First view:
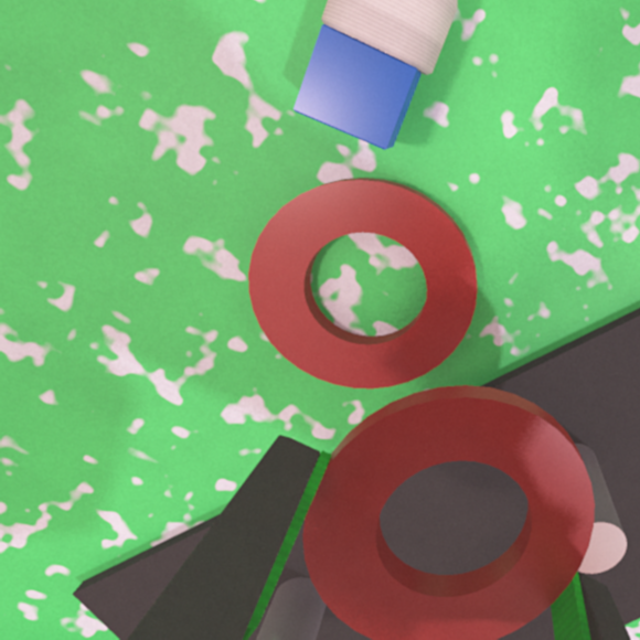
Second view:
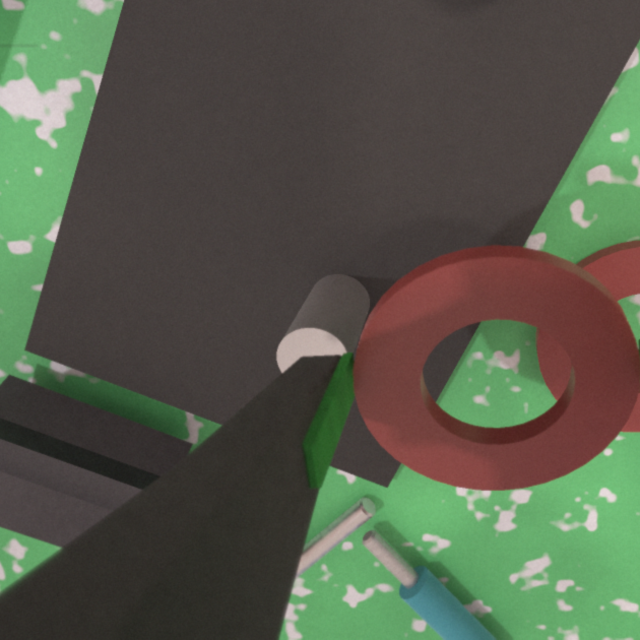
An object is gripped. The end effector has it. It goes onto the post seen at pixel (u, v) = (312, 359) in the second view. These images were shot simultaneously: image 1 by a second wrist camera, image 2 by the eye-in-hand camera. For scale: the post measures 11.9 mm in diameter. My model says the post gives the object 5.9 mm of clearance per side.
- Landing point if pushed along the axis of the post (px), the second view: [496, 349]
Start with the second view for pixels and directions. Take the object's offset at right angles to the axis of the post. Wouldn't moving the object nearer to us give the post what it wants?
No
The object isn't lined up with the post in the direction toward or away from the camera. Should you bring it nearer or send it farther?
Farther
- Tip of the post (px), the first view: [596, 548]
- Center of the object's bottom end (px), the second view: [497, 369]
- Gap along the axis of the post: 6 mm
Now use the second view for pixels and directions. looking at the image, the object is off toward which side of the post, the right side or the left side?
the right side
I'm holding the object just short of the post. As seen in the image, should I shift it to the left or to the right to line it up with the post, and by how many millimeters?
To the left, 30 mm
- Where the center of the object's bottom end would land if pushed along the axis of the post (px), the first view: [456, 482]
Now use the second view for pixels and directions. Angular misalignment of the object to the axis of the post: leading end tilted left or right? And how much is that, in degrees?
Left, 2 deg
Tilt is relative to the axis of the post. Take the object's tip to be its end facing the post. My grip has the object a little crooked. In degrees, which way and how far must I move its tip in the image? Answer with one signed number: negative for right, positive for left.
-2°
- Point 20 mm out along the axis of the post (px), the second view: [277, 434]
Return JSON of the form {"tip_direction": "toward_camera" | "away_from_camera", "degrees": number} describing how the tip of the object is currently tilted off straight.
{"tip_direction": "toward_camera", "degrees": 4}
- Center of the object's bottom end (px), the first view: [455, 511]
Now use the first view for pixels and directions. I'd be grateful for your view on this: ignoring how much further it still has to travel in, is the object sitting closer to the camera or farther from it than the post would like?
closer
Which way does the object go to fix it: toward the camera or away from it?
Away from the camera, 20 mm.
